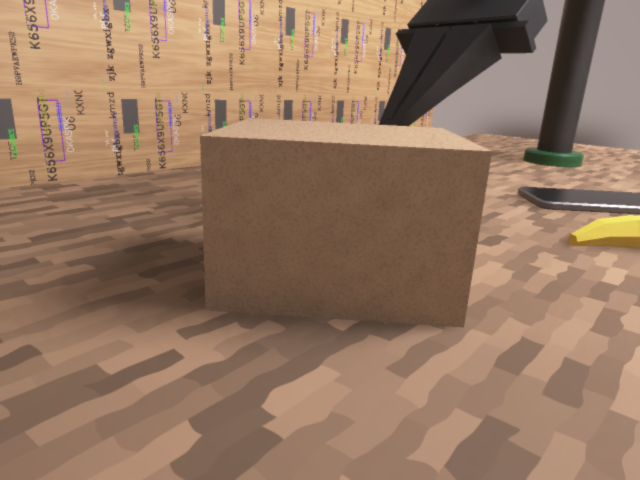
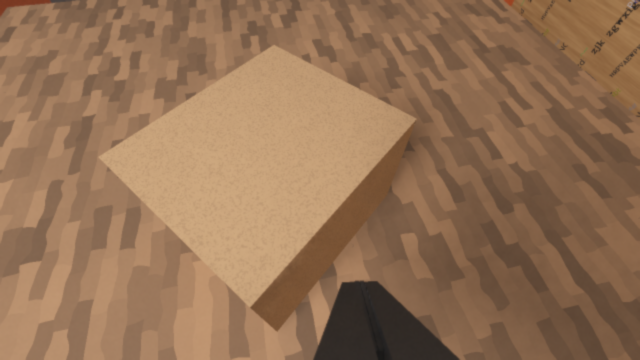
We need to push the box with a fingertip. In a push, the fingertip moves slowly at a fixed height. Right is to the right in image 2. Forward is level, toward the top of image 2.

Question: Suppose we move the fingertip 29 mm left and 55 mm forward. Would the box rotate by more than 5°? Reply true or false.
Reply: false

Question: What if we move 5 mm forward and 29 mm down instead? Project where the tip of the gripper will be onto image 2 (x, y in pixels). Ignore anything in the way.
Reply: (351, 291)

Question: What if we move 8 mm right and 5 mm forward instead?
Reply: (376, 276)

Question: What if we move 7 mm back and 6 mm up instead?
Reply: (362, 302)

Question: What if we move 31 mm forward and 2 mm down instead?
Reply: (353, 222)

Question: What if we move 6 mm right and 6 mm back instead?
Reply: (375, 303)

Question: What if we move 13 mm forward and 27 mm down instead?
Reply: (350, 274)

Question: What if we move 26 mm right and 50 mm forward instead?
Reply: (402, 185)

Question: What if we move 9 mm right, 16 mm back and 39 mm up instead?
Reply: (413, 314)
